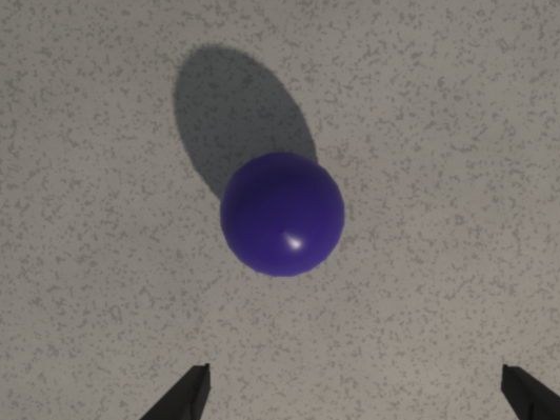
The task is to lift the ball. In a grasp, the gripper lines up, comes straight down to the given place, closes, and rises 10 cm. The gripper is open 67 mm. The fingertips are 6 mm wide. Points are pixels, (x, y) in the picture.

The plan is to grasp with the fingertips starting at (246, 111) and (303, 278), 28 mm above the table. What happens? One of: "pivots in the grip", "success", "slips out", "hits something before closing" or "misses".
success
